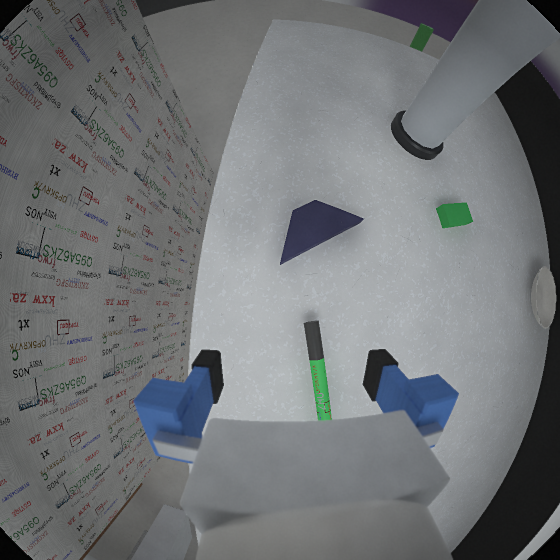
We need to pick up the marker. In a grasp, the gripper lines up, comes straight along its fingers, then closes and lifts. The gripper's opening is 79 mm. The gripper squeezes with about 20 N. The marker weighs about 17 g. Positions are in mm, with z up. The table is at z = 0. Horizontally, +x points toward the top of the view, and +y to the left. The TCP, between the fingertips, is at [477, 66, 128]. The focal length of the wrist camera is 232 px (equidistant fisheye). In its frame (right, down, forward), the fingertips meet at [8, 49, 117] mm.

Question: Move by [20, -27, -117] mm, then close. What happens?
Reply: It's held firmly, and lifts cleanly.

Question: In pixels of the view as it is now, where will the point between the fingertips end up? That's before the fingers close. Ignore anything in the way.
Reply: [312, 319]

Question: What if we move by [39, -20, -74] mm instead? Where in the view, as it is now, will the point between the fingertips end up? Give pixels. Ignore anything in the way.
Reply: [312, 300]

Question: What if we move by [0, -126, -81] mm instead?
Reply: [414, 337]

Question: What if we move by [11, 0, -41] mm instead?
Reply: [291, 340]

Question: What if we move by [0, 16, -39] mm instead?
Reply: [267, 355]

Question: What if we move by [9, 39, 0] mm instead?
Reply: [222, 353]

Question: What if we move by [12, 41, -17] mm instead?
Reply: [226, 344]

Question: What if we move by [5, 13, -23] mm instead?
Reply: [271, 354]
